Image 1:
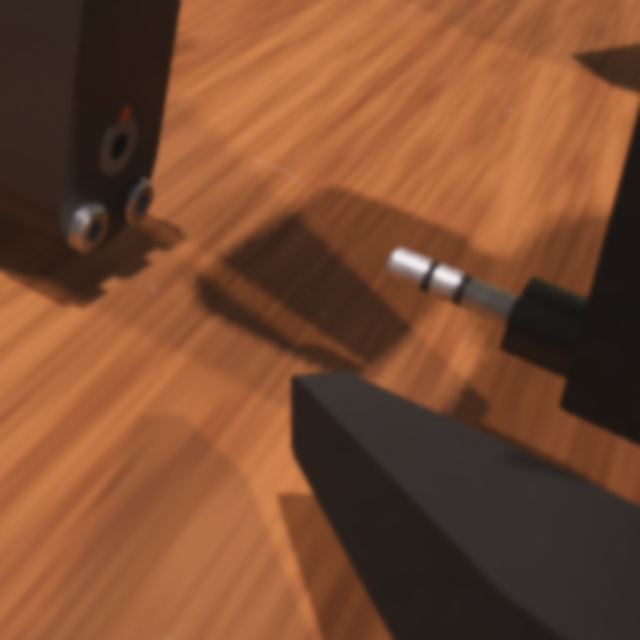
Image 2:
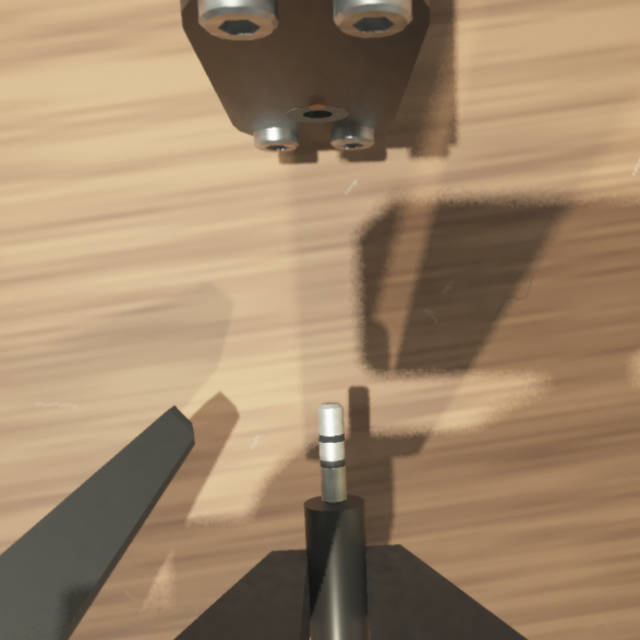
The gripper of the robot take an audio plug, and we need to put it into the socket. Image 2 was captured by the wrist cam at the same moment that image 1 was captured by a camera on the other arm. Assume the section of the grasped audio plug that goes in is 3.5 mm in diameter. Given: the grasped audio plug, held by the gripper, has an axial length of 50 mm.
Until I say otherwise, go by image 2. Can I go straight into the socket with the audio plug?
Yes. It's lined up and straight, so push it straight in.
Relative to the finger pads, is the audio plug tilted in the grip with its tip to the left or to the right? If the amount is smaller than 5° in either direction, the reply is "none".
none
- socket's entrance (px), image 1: (119, 146)
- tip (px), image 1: (390, 260)
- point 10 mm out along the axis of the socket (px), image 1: (183, 173)
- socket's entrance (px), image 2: (317, 114)
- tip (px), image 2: (330, 403)
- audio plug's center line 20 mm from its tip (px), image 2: (336, 543)
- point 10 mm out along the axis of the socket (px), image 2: (321, 195)
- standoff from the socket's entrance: 37.4 mm
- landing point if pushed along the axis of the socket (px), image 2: (317, 114)
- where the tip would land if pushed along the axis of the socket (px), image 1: (119, 145)
